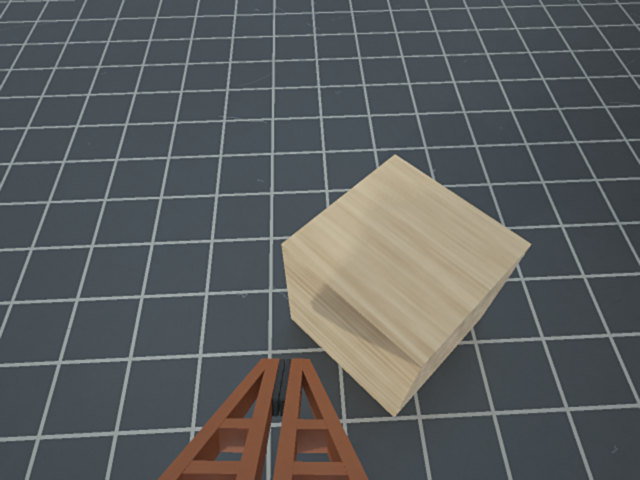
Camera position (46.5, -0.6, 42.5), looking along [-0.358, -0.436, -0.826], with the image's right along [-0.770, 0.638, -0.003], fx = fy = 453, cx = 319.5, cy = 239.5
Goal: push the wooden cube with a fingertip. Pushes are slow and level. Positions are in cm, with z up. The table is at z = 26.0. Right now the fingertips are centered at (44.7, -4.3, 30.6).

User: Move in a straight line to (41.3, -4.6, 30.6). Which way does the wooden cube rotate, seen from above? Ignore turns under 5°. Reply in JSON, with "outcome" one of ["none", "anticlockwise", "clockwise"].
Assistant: {"outcome": "none"}

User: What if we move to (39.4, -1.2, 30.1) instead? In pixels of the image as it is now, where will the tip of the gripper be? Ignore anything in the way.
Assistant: (496, 336)

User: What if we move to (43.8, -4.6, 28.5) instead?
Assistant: (305, 362)
